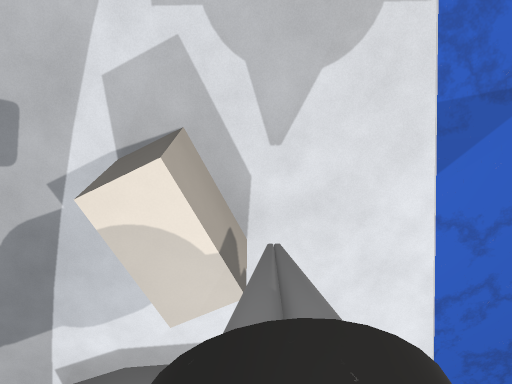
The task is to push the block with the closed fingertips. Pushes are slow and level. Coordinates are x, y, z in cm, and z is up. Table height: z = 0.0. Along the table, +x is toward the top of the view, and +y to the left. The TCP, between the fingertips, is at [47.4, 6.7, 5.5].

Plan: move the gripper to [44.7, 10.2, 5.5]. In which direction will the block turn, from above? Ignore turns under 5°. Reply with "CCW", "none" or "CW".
CW

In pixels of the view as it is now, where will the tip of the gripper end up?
[206, 295]

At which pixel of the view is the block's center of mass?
[177, 223]
